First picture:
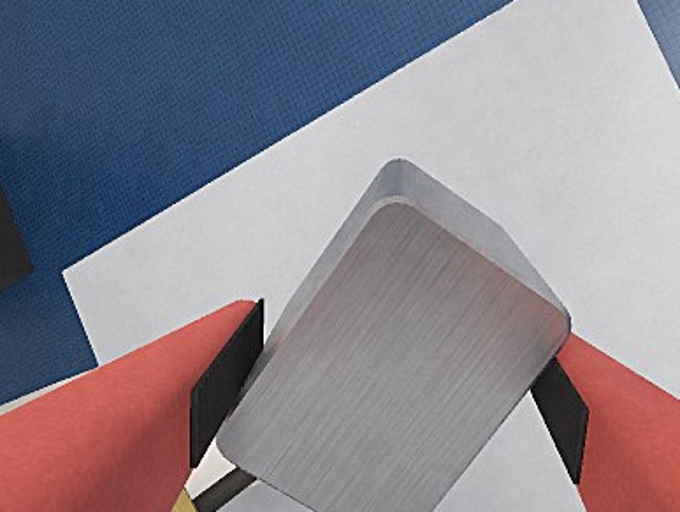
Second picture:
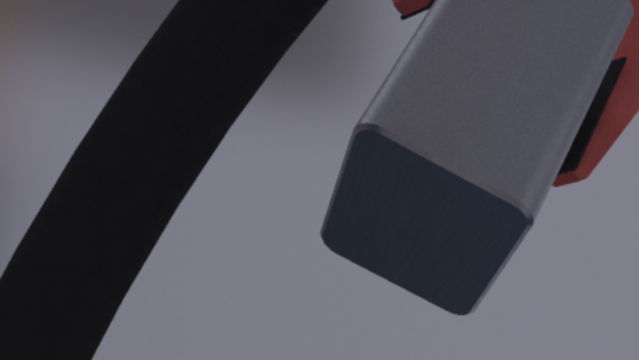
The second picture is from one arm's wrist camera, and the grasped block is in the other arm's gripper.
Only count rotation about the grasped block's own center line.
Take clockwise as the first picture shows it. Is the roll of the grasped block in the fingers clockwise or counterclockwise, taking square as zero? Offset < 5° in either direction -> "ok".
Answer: clockwise
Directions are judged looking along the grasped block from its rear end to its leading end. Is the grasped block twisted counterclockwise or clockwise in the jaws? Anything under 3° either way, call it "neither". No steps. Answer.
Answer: clockwise
